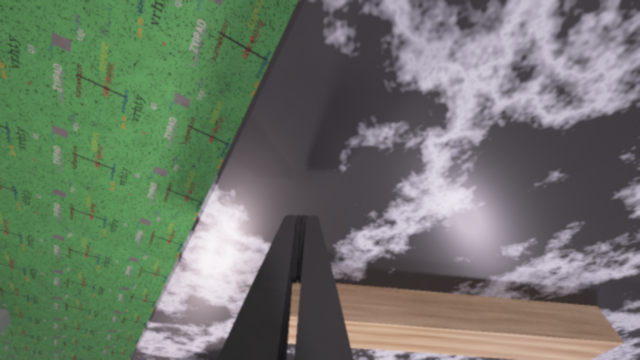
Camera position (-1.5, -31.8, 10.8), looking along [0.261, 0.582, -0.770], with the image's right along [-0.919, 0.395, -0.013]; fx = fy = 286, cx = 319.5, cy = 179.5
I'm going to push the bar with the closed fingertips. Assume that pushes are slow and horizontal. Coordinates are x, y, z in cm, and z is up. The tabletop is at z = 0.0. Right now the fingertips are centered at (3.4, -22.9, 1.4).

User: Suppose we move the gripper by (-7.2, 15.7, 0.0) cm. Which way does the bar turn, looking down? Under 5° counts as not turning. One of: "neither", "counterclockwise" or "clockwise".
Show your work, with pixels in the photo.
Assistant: The push goes from (301, 218) to (483, 328).
In the photo, it goes mostly right.
The center of mass is at (436, 323).
The push's line passes above the center of mass.
Pushing right, above the center of mass, turns it clockwise.
Answer: clockwise

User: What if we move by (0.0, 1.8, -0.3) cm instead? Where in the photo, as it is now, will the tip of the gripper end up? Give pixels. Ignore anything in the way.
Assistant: (317, 236)

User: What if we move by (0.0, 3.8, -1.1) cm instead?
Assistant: (331, 245)

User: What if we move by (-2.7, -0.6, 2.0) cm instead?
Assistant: (354, 230)

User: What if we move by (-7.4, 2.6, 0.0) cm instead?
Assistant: (470, 212)
